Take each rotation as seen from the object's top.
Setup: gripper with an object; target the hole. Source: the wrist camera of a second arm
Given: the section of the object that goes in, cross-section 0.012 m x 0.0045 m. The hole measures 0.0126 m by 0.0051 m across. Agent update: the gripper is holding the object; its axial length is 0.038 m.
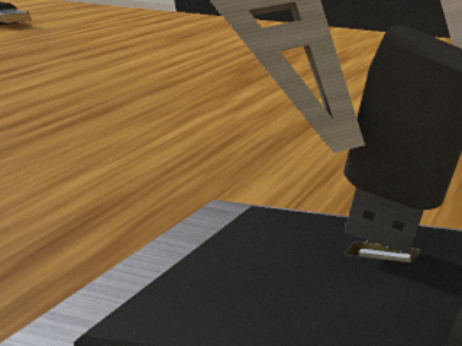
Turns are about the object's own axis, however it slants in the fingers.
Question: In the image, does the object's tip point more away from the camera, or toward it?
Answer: away
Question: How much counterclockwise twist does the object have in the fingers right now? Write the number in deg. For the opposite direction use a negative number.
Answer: -31
